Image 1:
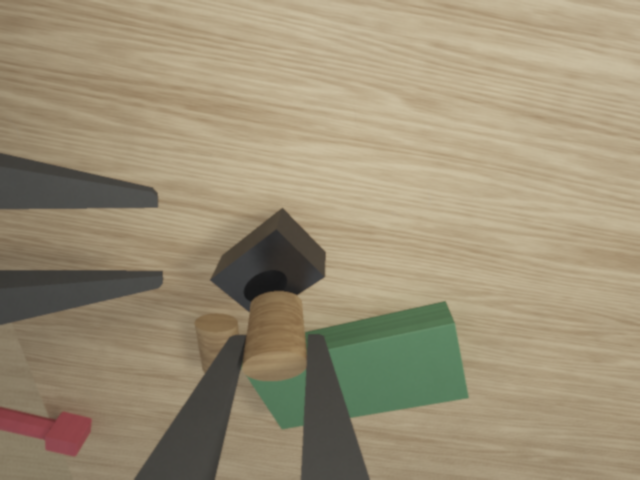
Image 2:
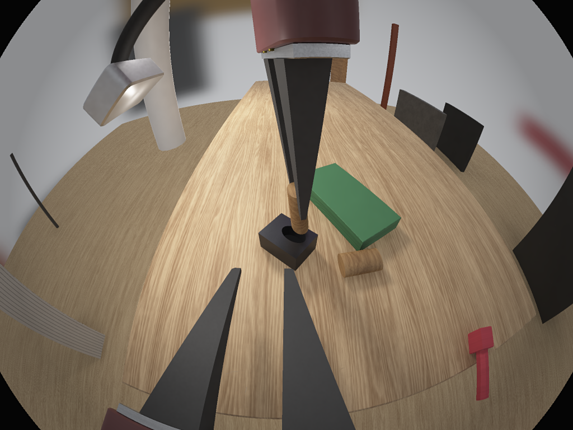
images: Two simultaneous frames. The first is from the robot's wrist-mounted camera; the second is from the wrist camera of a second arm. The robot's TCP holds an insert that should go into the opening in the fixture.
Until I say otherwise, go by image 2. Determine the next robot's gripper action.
Swing the insert's rear end 7° to the right and 6° toward the viewer, pivoting on its tip. Roll it 39° anticlockwise, as seen from its rear end. Move the insert 6 mm to the left and 8 mm toward the viewer. Then guide it straight in.
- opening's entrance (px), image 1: (265, 287)
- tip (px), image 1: (276, 304)
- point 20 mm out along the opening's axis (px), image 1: (257, 314)
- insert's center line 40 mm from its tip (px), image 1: (275, 364)
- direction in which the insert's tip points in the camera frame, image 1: [-0.10, -0.44, 0.89]
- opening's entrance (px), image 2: (293, 234)
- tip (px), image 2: (299, 225)
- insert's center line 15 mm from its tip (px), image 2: (298, 213)
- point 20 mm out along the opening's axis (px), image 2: (294, 220)
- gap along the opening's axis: 5 mm
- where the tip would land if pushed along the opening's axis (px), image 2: (299, 228)
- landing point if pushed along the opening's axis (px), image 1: (277, 298)

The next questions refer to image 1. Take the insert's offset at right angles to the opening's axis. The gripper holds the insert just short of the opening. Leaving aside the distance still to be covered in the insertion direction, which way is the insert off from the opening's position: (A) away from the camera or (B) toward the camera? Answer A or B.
A

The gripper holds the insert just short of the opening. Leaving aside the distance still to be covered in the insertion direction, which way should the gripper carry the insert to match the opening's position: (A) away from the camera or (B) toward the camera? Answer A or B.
B
